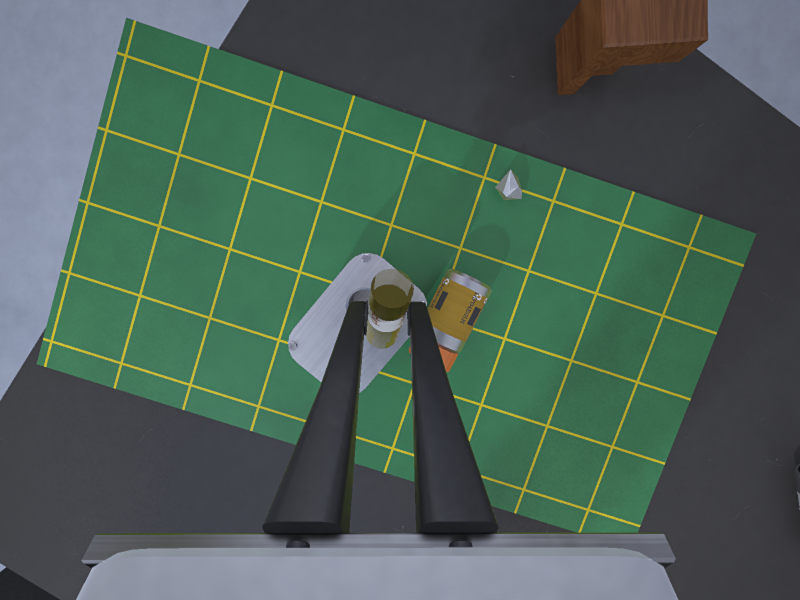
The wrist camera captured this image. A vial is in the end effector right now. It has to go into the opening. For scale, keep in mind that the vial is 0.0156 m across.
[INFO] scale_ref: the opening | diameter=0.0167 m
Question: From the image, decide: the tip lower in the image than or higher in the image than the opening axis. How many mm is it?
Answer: 13.0 mm lower
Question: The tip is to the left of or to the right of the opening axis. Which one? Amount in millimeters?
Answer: 9.3 mm right
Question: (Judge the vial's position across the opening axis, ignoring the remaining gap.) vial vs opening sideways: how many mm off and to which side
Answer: 9.3 mm, right
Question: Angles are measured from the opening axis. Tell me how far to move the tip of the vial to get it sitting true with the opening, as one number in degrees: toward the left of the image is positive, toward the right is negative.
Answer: -6°
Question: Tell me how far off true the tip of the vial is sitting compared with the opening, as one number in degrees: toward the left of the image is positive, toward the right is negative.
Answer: 6°
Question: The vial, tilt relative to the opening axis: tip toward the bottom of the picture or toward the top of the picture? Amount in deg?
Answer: 27° down
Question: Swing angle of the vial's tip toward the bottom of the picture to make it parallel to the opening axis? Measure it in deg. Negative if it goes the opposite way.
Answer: -27
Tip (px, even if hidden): [381, 334]
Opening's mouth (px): [364, 305]
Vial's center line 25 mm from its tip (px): [385, 316]
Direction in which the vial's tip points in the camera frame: [-0.11, 0.38, 0.92]
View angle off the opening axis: 7°
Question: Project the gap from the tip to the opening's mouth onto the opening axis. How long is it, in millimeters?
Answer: Unclear when looking along the axis: roughly 0 to 19 mm. A side view would help.
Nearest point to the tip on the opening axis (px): [362, 307]
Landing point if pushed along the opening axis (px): [382, 330]
